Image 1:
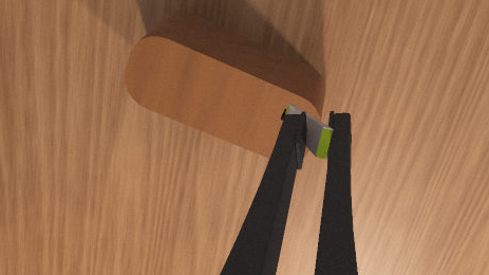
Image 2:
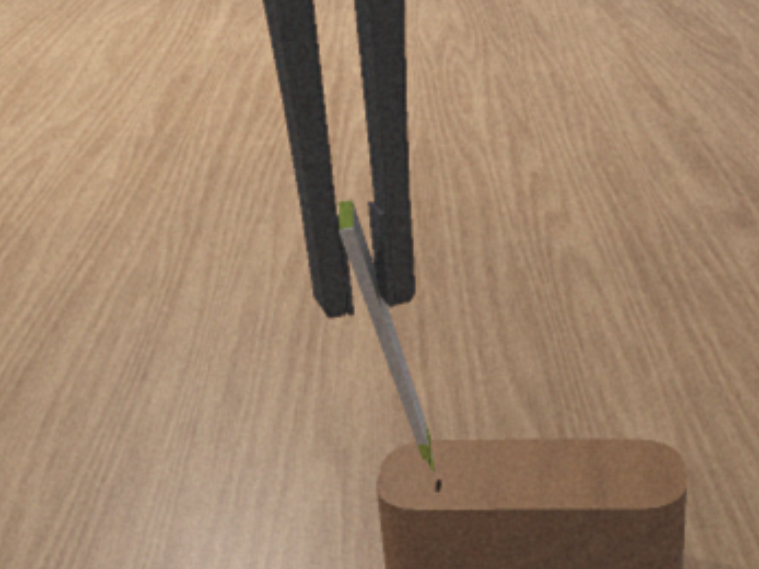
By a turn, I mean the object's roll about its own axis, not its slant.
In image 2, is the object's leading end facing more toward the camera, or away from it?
Away

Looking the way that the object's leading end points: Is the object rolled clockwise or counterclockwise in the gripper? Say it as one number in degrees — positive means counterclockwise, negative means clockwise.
-17

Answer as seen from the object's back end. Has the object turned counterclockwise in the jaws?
No
